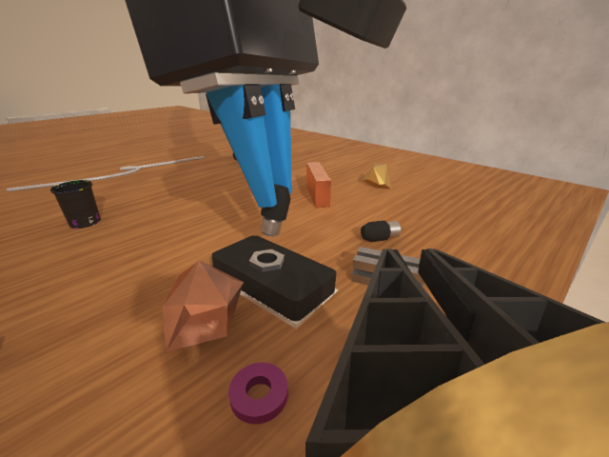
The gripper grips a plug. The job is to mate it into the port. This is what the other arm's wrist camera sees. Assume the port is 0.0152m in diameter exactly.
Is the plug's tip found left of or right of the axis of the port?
right
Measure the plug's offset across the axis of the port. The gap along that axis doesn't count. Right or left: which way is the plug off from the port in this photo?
It's off to the right.
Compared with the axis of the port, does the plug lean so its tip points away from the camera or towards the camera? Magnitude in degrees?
4.9 degrees towards
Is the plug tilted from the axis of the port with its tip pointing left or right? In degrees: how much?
12.7 degrees left
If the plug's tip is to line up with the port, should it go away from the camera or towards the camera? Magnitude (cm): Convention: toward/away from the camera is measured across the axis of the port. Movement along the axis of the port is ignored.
0.6 cm towards
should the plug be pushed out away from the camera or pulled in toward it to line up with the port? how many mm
pulled in toward the camera, 6 mm
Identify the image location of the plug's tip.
[269, 233]
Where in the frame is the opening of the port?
[267, 257]
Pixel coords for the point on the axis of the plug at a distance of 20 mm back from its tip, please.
[275, 208]
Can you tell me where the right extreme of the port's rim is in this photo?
[277, 257]
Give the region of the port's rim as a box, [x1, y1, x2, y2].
[256, 252, 277, 263]
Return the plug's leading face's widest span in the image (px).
14
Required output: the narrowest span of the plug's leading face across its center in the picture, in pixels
5
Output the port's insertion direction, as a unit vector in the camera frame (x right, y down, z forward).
[-0.04, 0.90, 0.43]
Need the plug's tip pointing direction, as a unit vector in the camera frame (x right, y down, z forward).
[-0.25, 0.92, 0.31]
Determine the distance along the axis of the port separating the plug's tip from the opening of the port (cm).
1.7
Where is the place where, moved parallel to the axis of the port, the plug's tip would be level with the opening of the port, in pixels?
[269, 253]
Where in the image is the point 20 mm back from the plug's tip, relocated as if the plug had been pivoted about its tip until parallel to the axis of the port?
[269, 208]
